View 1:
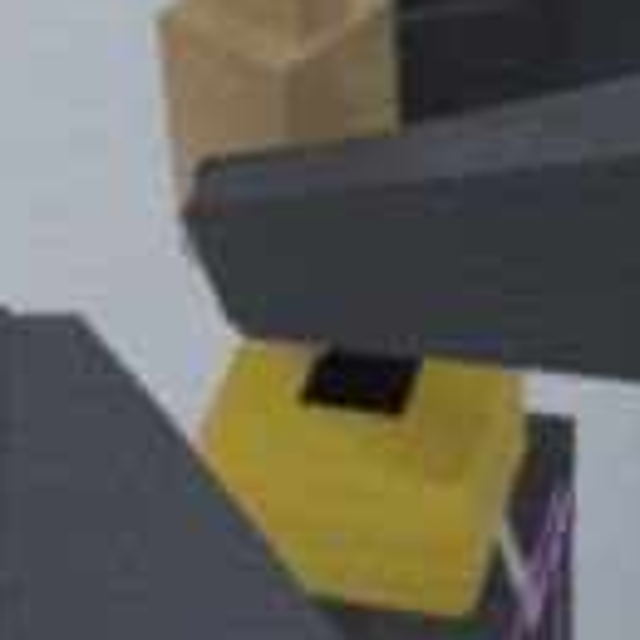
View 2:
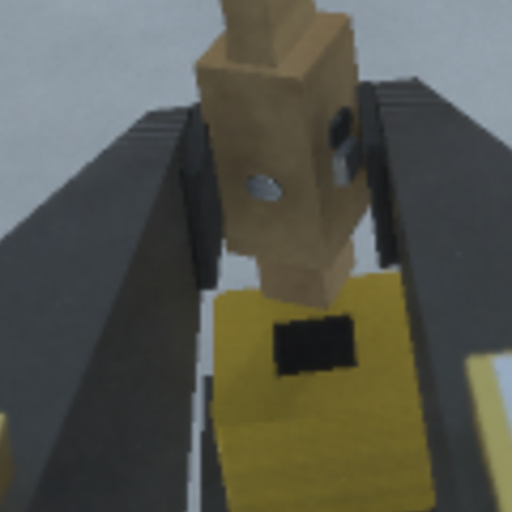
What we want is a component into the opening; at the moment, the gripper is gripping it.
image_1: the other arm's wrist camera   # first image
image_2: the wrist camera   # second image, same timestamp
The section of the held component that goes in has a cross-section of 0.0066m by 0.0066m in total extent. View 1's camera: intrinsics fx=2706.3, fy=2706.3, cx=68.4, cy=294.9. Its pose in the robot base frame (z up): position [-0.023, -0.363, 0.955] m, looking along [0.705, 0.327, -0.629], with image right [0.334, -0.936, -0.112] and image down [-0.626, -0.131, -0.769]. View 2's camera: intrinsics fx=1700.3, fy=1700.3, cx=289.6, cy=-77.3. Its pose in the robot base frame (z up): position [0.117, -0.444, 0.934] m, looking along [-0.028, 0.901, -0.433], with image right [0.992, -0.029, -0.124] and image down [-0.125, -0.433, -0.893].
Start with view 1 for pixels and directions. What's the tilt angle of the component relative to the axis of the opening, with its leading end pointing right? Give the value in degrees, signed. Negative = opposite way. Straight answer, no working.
0.0
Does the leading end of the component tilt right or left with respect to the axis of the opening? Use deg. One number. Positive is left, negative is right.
0.0
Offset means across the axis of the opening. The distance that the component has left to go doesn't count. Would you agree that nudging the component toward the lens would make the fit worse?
No
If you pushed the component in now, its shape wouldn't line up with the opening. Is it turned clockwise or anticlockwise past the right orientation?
It's turned clockwise past it.
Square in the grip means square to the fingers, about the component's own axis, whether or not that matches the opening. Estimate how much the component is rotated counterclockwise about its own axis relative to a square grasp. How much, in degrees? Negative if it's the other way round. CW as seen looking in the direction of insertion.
-26.2
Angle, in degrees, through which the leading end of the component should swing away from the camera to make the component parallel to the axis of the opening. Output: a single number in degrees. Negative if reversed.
0.0
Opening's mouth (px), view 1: (362, 375)
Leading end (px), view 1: (298, 326)
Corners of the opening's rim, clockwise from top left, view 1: (325, 334), (427, 348), (401, 418), (297, 402)
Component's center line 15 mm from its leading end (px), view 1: (284, 147)
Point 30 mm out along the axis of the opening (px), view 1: (340, 6)
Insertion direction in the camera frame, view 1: [0.11, 0.77, 0.63]
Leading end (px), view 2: (309, 283)
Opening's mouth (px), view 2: (314, 344)
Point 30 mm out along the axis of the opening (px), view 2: (271, 59)
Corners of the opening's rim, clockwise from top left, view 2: (273, 323), (351, 314), (356, 366), (275, 376)
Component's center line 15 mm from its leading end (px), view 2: (289, 146)
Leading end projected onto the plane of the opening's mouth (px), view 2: (314, 313)
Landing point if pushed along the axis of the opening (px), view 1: (301, 364)
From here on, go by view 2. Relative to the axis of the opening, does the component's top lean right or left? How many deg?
0.0°
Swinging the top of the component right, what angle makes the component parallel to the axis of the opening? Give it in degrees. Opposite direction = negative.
0.0
